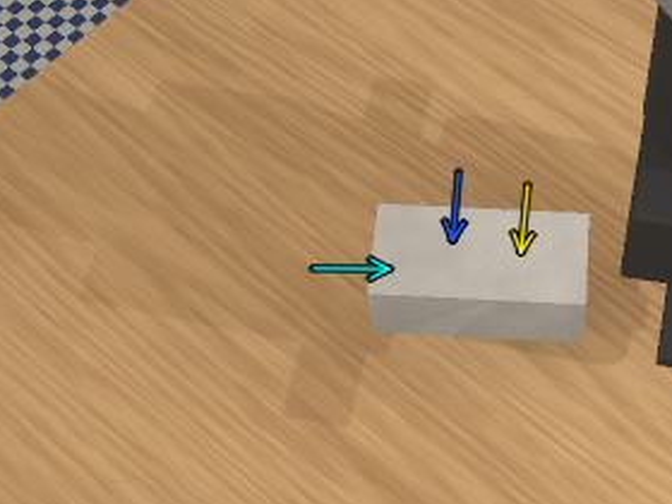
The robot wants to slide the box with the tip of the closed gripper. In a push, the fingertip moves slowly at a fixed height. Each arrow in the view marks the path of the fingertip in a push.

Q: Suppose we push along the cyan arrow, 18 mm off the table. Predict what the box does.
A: It slides along with almost no turn.
